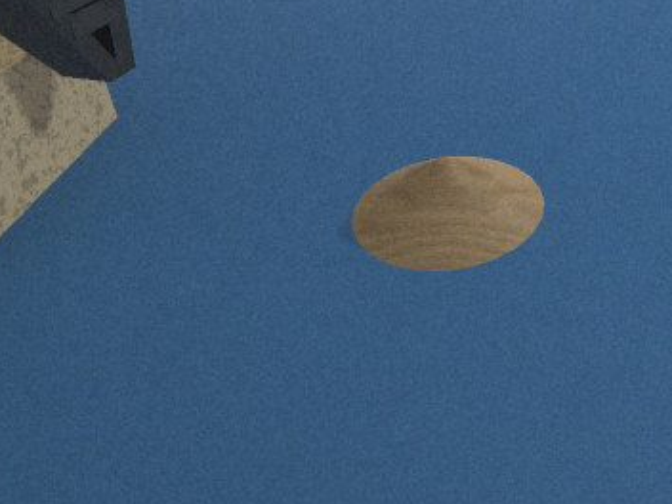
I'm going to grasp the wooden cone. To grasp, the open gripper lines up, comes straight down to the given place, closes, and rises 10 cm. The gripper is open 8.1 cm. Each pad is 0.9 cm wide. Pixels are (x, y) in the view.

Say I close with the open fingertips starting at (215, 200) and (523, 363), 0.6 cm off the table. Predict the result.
The fingers miss it, and close on air.
